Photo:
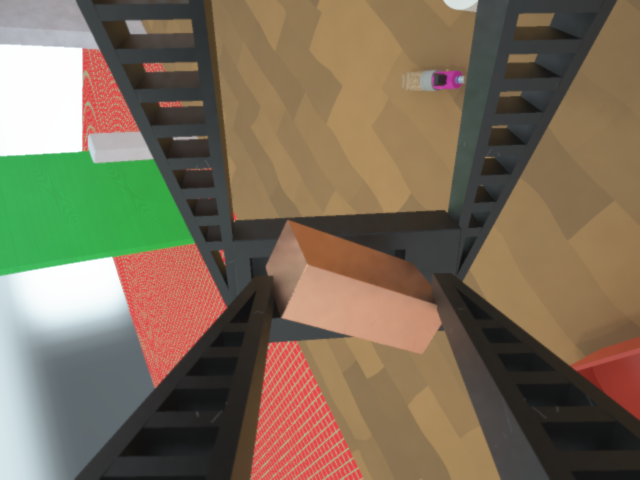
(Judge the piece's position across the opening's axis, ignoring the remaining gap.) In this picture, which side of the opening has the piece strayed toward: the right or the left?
It has strayed toward the right.
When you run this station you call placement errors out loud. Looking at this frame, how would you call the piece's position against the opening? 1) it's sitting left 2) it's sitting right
2
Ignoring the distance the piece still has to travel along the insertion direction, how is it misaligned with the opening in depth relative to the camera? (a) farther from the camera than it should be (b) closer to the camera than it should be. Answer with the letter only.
b
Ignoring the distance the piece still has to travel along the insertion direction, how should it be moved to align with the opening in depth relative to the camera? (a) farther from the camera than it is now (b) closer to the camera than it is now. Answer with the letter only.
a
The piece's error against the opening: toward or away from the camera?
Toward
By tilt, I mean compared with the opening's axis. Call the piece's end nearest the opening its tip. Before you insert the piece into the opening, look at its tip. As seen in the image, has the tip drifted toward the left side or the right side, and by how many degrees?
The left side, 7 degrees
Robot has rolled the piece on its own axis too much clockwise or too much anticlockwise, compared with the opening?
clockwise
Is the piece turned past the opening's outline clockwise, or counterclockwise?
clockwise
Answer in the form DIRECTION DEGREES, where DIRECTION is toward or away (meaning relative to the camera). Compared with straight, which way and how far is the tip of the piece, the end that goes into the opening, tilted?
toward 4
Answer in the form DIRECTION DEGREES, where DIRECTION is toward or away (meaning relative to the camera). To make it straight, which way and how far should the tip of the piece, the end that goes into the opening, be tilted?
away 4
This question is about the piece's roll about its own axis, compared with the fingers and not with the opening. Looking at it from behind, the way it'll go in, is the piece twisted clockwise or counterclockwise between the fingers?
clockwise
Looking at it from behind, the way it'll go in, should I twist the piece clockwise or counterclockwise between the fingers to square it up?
counterclockwise
